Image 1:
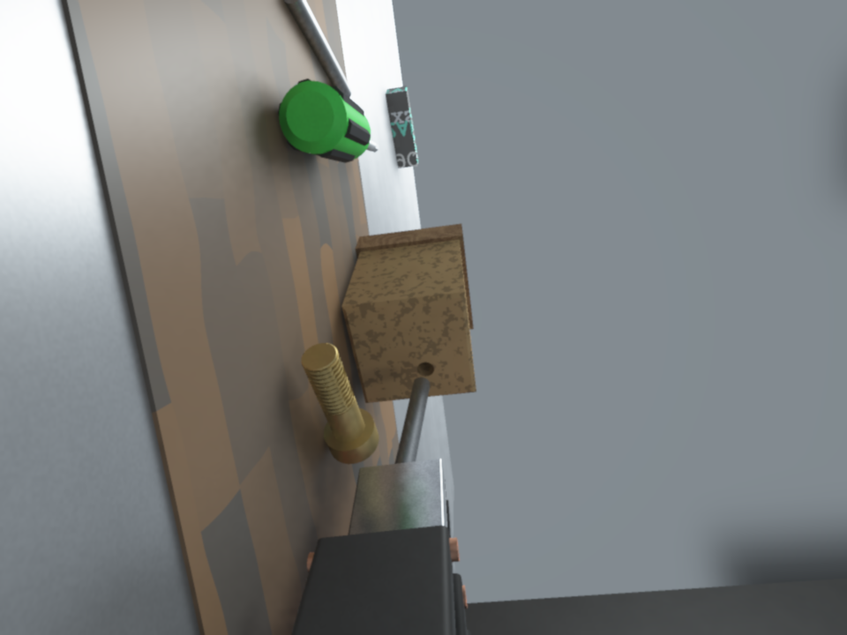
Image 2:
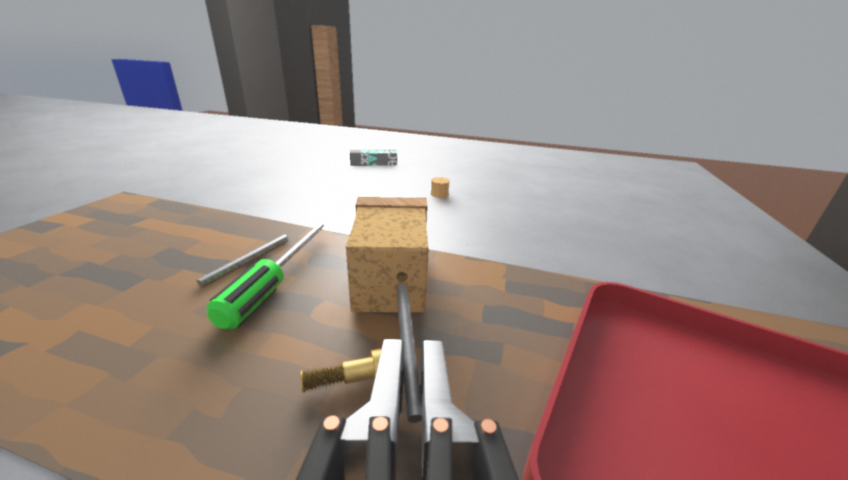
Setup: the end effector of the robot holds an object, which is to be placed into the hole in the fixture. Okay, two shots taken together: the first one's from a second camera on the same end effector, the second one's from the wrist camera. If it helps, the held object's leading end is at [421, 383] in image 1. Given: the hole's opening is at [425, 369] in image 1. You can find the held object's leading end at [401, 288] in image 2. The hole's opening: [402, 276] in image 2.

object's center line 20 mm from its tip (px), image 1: [413, 423]
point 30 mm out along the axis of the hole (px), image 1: [423, 420]
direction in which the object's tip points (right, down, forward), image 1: [0.14, -0.57, 0.81]
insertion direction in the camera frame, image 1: [0.02, -0.49, 0.87]
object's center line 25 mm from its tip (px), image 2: [405, 324]
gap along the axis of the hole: 9 mm
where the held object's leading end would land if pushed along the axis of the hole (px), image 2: [402, 278]
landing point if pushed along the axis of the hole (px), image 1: [422, 369]
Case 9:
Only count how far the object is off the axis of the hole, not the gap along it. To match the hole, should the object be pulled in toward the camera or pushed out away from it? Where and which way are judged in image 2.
Pulled in
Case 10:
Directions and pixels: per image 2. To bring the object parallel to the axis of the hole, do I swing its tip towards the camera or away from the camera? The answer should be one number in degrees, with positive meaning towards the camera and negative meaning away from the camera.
-8
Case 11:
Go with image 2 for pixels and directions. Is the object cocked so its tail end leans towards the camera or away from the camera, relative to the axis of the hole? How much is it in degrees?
8° away
